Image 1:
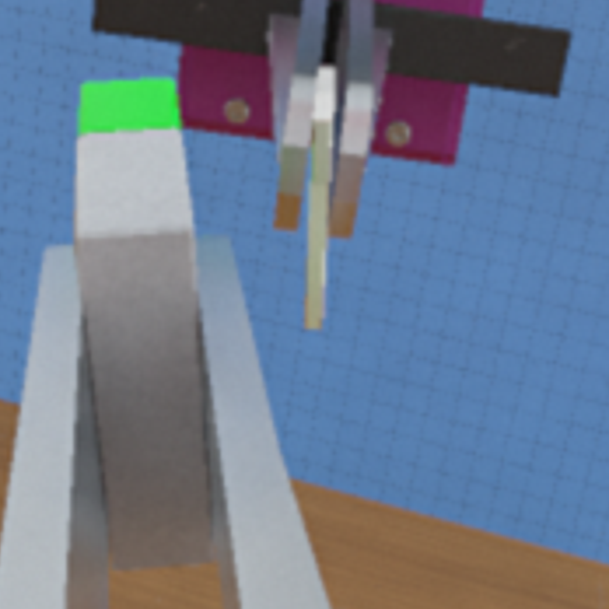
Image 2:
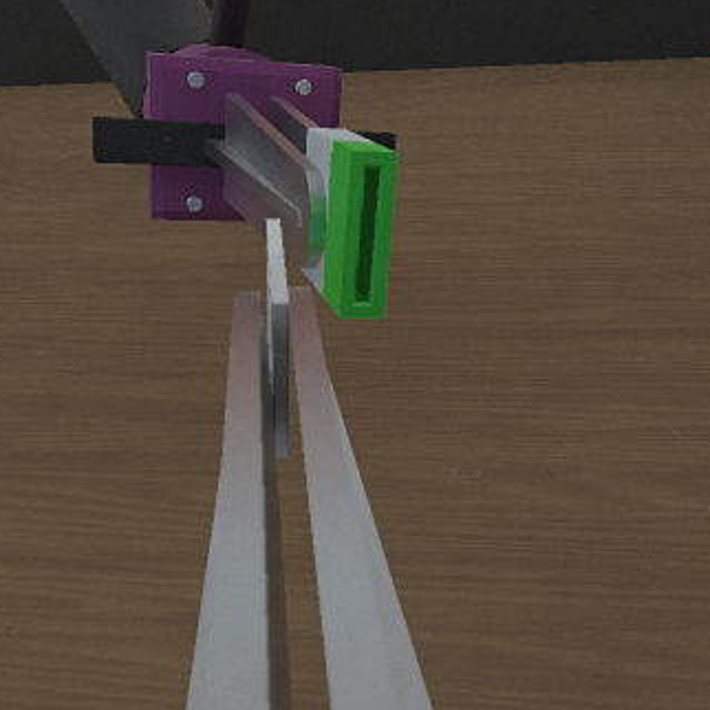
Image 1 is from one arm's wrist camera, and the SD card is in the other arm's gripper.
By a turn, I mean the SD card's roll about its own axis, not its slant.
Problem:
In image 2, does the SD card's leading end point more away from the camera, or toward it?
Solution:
away
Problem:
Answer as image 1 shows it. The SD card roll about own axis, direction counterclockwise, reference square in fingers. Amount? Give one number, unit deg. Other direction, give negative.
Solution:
5
